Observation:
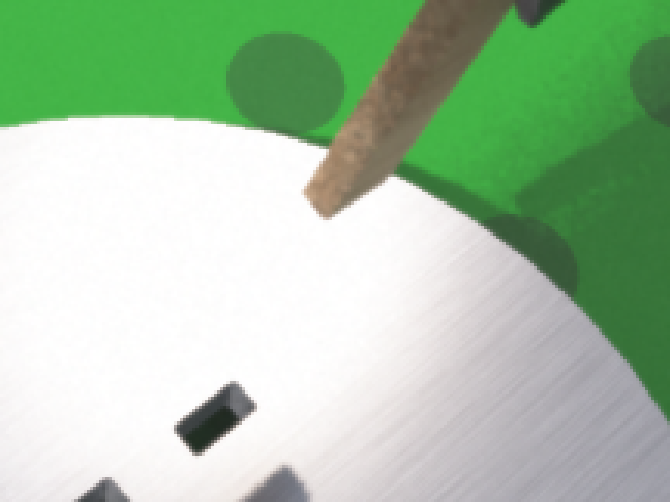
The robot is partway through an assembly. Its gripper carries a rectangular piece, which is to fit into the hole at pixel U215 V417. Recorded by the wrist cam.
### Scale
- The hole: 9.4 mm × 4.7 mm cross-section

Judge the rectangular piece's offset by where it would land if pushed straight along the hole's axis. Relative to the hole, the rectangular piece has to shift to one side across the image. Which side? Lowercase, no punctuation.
left
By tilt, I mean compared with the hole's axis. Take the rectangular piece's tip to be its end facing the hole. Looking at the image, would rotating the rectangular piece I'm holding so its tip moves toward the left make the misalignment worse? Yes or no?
Yes
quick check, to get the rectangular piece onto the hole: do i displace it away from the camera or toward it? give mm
toward the camera, 12.0 mm
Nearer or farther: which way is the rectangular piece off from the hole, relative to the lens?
Farther
